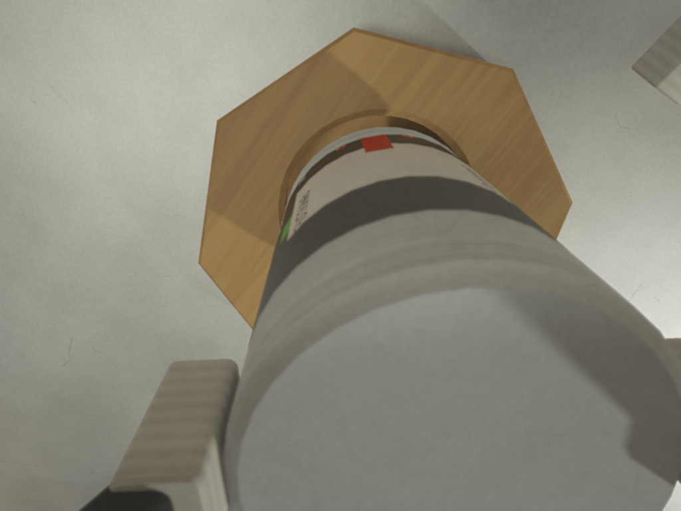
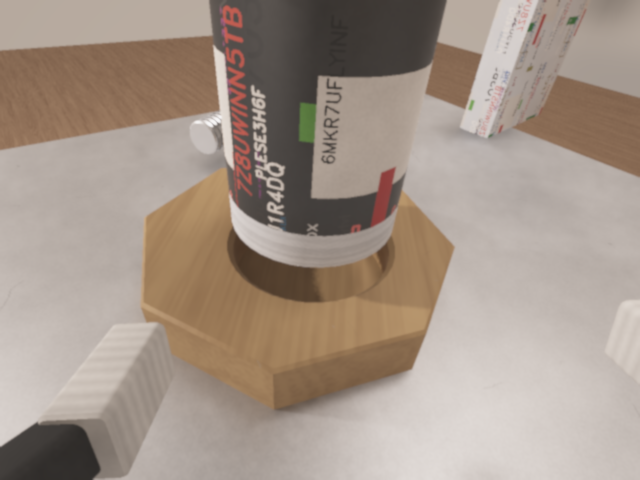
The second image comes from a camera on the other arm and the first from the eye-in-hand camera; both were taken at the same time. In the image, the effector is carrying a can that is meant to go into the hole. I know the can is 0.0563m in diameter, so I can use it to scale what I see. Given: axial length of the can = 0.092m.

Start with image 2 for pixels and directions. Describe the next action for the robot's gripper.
It's lined up and straight, so guide it straight in.
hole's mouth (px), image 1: (378, 212)
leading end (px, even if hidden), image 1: (382, 224)
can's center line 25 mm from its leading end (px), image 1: (392, 258)
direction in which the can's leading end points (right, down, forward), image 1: [-0.02, -0.39, 0.92]
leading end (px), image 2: (313, 216)
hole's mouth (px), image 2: (312, 239)
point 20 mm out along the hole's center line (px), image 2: (315, 194)
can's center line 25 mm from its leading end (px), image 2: (317, 152)
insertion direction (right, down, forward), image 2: [-0.06, 0.77, 0.63]
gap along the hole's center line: 10.4 mm
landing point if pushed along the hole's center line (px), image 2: (311, 239)
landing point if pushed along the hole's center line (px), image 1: (378, 213)
